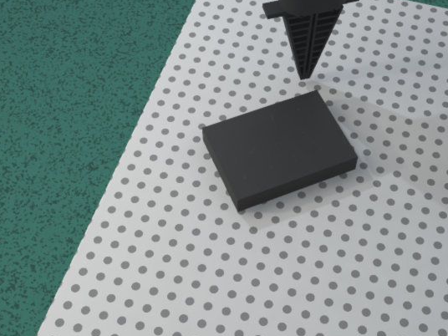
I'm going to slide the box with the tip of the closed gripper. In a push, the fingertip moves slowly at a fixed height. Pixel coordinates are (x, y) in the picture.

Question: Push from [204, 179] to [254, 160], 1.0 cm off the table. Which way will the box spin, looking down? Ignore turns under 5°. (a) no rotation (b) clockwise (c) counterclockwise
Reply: a
